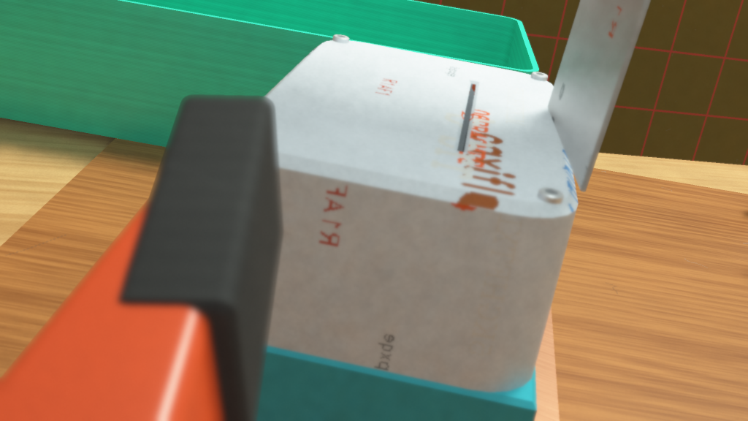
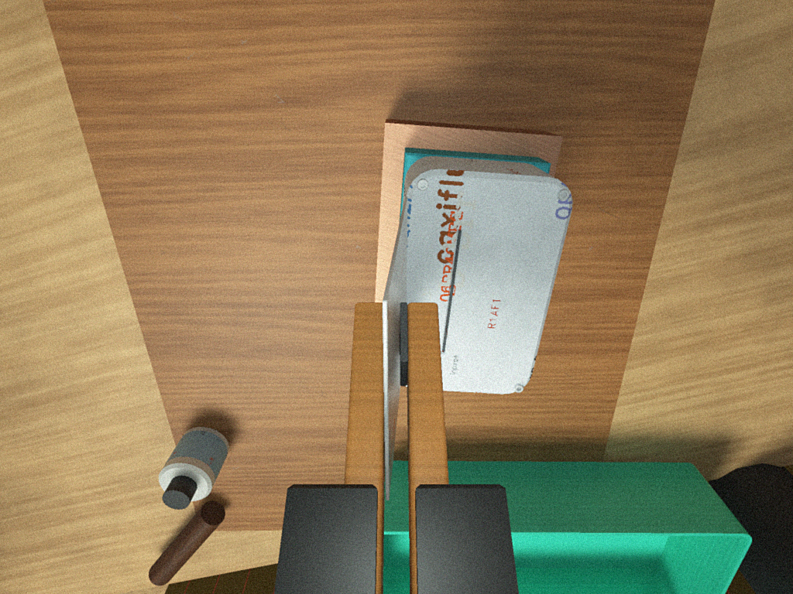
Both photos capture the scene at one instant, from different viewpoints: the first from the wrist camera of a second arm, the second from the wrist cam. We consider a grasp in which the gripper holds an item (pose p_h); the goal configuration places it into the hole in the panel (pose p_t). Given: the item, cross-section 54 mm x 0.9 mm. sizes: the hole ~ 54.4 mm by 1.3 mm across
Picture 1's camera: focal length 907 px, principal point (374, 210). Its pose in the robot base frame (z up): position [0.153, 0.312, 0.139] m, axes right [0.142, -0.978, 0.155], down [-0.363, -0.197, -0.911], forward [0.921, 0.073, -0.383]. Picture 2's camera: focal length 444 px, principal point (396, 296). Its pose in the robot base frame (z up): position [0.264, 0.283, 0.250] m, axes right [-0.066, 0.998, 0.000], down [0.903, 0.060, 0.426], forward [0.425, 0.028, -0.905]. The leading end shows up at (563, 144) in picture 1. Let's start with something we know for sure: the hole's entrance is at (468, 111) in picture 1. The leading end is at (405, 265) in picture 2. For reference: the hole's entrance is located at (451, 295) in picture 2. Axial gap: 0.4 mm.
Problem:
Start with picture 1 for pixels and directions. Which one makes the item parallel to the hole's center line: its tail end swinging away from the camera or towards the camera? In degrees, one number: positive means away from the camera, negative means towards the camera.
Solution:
-1
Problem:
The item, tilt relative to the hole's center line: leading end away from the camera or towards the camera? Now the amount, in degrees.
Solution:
1 degree towards
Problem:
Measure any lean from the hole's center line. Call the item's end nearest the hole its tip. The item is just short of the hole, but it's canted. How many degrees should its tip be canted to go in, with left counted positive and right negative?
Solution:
-4°
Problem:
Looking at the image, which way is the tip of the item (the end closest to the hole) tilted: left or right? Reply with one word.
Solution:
left
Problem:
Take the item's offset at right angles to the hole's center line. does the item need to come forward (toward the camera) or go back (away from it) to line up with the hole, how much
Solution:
back, 10.7 mm
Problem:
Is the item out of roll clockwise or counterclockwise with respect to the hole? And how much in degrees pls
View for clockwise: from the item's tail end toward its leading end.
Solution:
4 degrees counterclockwise
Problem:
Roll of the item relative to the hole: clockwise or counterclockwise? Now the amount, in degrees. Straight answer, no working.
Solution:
4 degrees counterclockwise
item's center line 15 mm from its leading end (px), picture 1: (587, 70)
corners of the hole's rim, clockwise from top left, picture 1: (471, 81), (476, 82), (464, 149), (457, 148)
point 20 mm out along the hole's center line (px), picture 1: (487, 16)
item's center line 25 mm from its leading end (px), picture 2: (402, 292)
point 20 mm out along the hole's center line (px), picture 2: (457, 319)
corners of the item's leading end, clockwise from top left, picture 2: (405, 200), (407, 200), (406, 323), (404, 322)
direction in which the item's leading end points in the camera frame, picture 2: [0.07, -0.43, 0.90]
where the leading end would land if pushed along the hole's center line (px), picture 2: (405, 265)
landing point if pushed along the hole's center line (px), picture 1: (562, 146)
